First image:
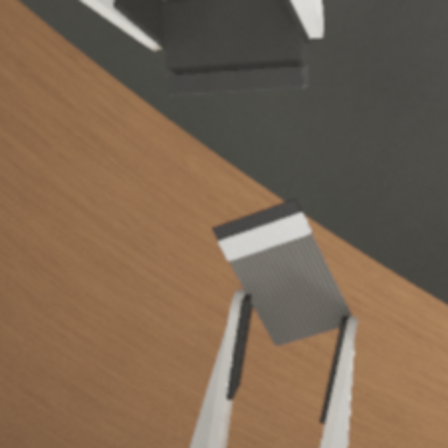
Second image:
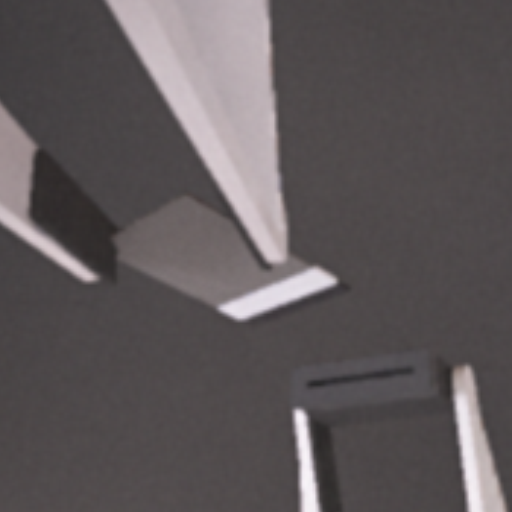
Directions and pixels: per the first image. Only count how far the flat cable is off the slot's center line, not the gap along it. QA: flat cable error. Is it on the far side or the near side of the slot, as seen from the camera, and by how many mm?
Far side, 5.0 mm
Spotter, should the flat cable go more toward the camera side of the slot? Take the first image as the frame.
Yes
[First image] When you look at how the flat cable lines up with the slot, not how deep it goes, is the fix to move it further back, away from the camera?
No
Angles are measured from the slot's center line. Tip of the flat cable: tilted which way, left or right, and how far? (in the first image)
19° to the left
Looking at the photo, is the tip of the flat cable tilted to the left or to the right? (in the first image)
To the left.
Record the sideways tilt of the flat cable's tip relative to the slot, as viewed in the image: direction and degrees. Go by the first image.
Left, 19°
